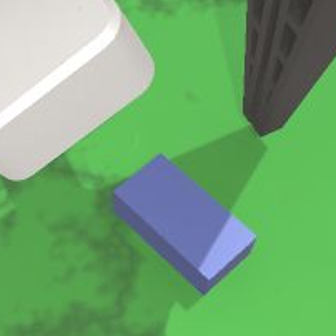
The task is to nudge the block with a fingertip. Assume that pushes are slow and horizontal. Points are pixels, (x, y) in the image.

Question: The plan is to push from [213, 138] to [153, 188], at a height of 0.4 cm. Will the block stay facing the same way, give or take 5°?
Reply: No.
